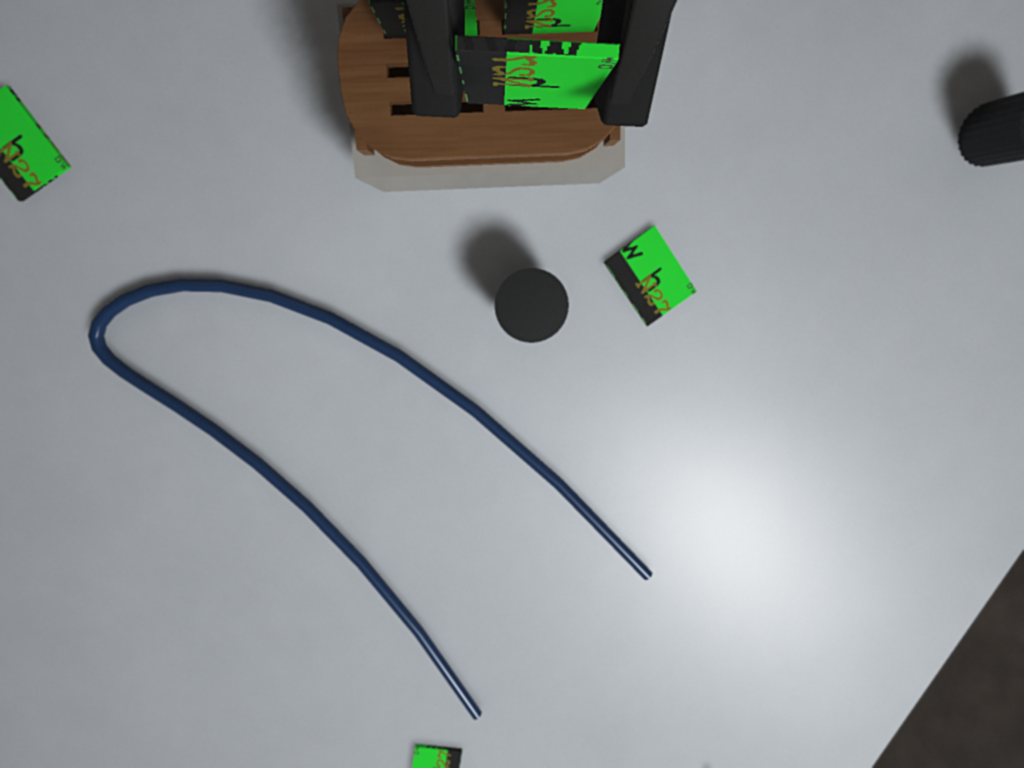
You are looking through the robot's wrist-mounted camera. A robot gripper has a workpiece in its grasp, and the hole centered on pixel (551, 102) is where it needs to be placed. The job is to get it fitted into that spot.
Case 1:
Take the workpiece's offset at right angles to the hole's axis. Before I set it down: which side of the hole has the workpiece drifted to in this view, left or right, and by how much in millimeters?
Left, 8.9 millimeters
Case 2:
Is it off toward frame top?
No
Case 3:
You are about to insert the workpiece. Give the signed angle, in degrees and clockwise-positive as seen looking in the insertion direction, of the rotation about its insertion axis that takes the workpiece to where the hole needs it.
-5°
